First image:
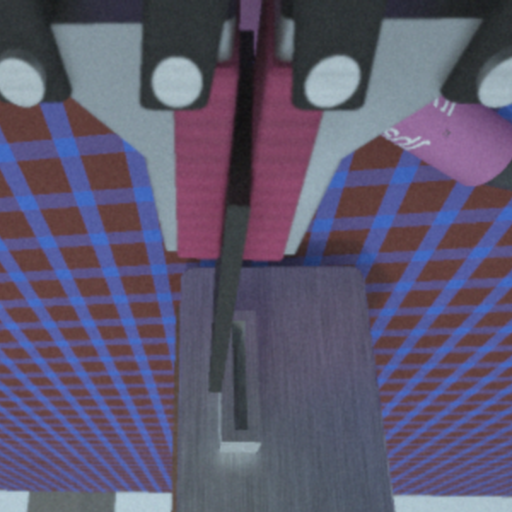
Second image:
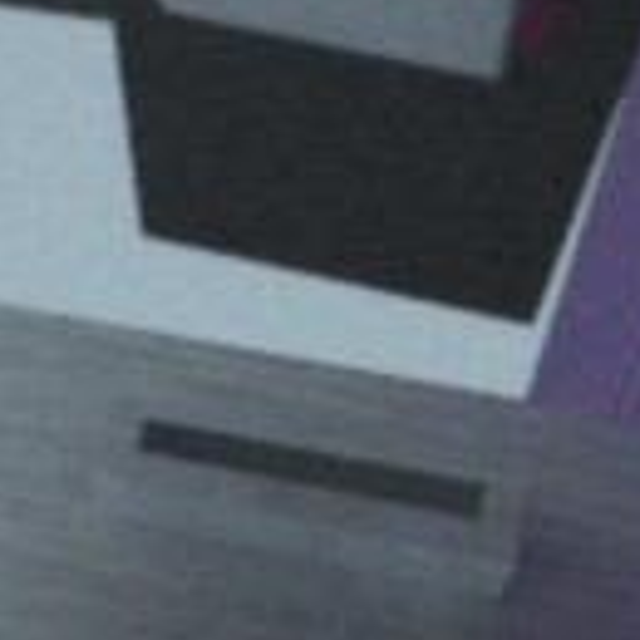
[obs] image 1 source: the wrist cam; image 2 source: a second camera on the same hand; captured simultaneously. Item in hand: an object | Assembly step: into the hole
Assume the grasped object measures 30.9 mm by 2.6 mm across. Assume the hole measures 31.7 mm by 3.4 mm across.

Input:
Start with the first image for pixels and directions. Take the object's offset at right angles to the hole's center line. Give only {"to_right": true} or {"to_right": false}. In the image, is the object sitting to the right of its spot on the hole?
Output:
{"to_right": false}

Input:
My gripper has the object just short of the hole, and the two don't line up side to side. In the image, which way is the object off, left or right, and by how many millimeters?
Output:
Left, 7.1 mm

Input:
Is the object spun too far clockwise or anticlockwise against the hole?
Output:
clockwise
